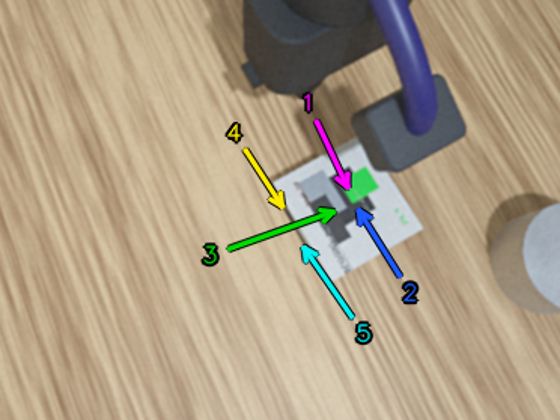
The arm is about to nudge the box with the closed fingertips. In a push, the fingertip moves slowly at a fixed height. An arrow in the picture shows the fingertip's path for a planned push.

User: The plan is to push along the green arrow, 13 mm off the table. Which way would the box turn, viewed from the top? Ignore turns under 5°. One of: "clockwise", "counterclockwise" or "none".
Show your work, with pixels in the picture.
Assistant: The push goes from (229, 248) to (333, 211).
In the picture, it goes mostly right.
The center of mass is at (344, 208).
The push's line passes through the center of mass.
Pushing right, through the center of mass, slides it with almost no turn.
Answer: none
